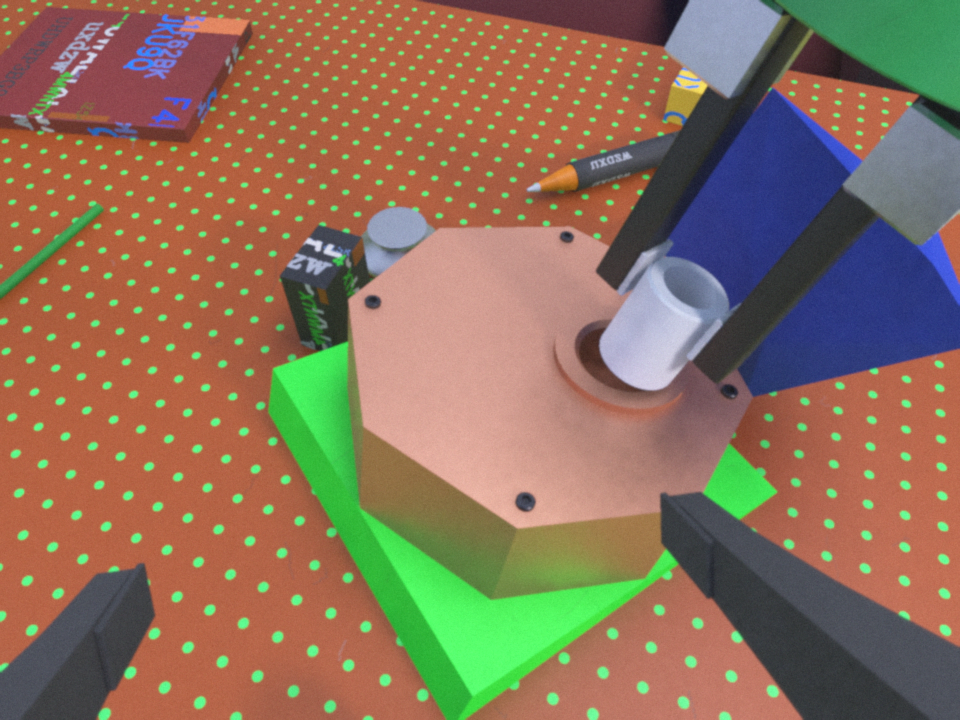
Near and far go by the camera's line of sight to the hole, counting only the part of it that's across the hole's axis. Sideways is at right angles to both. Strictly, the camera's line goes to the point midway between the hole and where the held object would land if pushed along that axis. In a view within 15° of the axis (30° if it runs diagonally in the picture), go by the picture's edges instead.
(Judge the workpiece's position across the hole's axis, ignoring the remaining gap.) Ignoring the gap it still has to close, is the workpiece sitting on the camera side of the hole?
Yes

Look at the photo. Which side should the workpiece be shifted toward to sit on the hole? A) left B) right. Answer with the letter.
A

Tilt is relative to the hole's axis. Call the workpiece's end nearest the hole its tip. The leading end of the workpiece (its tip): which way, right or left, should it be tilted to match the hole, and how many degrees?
Right, 10°

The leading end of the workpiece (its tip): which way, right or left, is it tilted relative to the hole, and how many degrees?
Left, 10°
